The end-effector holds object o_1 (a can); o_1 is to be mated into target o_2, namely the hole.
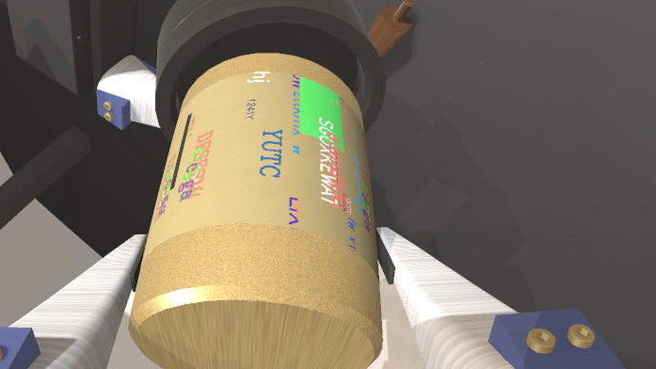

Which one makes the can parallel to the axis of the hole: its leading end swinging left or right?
left

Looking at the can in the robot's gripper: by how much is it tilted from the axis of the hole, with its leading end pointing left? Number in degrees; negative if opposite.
-9

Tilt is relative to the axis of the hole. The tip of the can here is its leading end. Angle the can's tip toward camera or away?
toward

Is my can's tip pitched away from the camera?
Yes.

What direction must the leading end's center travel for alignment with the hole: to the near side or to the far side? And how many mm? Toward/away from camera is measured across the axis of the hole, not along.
2.7 mm to the far side

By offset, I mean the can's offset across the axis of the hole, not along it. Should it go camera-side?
No.
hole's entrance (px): [273, 105]
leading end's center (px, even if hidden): [271, 125]
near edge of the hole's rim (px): [257, 28]
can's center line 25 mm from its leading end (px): [267, 183]
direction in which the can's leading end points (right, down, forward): [0.08, -0.83, 0.55]
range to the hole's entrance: 16.6 cm
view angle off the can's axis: 41°
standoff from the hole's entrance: 12.0 mm
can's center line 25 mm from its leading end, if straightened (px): [282, 187]
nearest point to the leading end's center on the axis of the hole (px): [278, 130]
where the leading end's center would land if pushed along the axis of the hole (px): [266, 100]
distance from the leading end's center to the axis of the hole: 3.3 mm
